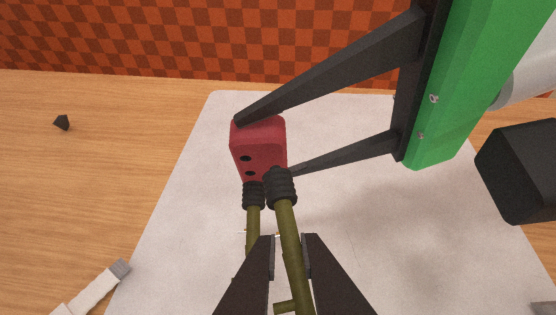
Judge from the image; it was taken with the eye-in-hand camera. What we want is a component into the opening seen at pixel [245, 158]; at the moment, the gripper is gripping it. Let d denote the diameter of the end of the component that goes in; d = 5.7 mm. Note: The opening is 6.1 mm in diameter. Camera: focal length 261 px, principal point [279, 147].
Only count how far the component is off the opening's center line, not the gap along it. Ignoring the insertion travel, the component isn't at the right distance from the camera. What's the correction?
Move it farther from the camera.

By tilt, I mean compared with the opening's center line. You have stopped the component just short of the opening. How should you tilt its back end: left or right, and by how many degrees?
Left, 8°

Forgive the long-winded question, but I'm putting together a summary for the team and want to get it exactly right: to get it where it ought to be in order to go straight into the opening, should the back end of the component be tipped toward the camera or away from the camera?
Away

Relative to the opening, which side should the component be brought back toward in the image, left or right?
Left
